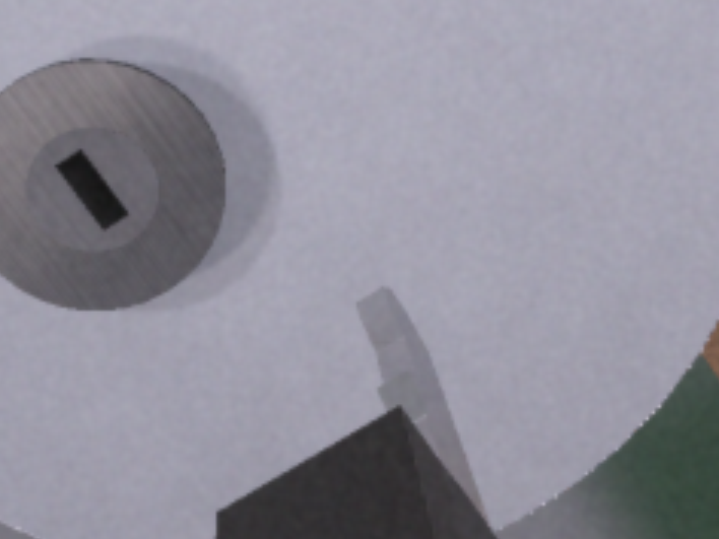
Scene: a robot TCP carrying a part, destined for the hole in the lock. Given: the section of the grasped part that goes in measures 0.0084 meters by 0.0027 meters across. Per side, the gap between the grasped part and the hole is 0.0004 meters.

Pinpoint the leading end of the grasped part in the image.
[384, 306]

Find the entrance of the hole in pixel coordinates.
[92, 190]

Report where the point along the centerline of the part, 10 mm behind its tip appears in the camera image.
[404, 370]

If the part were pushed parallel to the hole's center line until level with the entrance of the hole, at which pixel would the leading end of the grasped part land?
[351, 202]

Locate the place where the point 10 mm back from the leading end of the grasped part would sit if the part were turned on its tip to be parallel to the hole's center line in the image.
[404, 370]

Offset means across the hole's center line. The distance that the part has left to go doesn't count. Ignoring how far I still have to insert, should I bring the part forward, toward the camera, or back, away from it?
I should bring it forward.
